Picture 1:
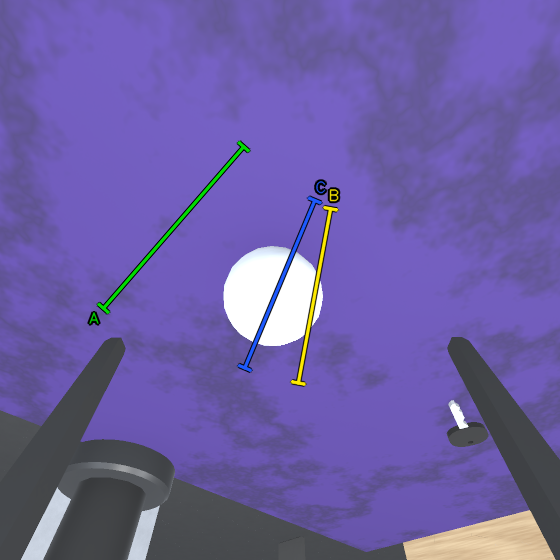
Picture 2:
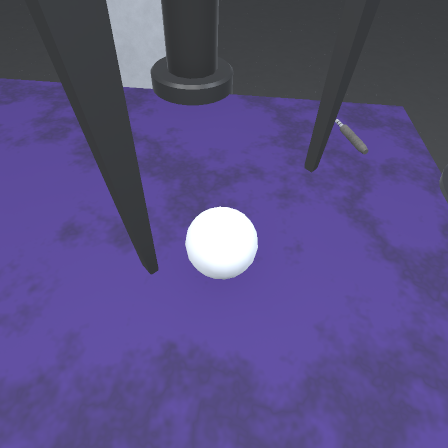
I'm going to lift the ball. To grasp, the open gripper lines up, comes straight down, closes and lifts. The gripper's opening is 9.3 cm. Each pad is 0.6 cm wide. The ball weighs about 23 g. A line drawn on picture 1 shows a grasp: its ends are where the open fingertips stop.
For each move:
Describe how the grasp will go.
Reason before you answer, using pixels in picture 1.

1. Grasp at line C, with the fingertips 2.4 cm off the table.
Open fingertips: (244, 367) and (314, 200)
Way in: clear.
The fingers overlap it by 1.8 cm from their tips.
Width at the pads: 4.1 cm
Once gripped, the pads press on it about 10° from head-on.
Weight: about 23 g
Center of mass: (273, 295), 0.0 cm horizontally from the middle of where it's gripped
The pads can hold that.
Answer: It's held firmly, and lifts cleanly.
